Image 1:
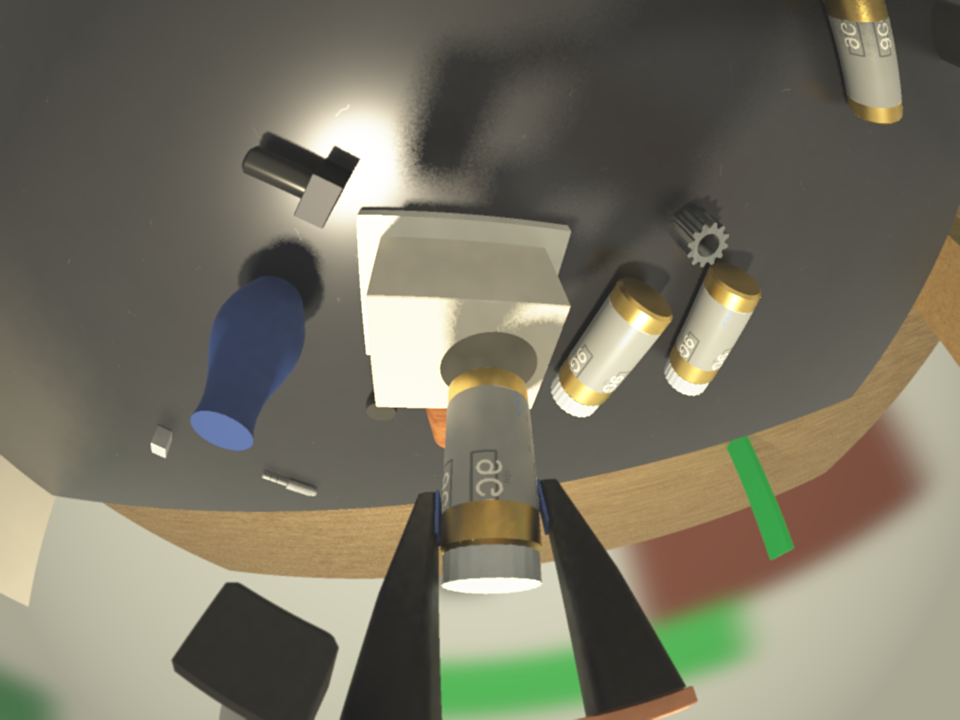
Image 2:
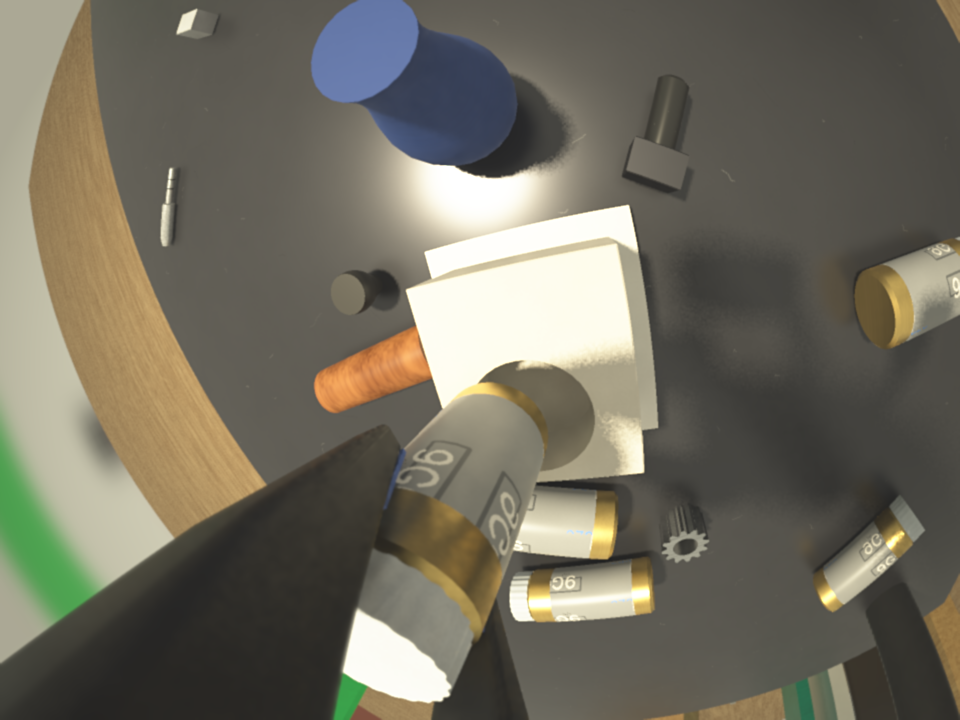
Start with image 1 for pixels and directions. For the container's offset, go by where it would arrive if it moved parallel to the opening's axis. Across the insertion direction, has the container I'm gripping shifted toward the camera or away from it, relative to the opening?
It has shifted away from the camera.

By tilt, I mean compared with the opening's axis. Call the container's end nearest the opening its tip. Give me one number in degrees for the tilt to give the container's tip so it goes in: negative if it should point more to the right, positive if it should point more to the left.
+5°

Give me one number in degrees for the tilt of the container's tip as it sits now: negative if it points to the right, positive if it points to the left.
-5°

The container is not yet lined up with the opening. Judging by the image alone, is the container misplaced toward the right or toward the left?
Toward the left

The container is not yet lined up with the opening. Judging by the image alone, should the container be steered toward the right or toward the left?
Toward the right

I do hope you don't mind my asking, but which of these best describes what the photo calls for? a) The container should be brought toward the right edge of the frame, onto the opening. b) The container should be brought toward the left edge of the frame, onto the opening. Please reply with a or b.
a
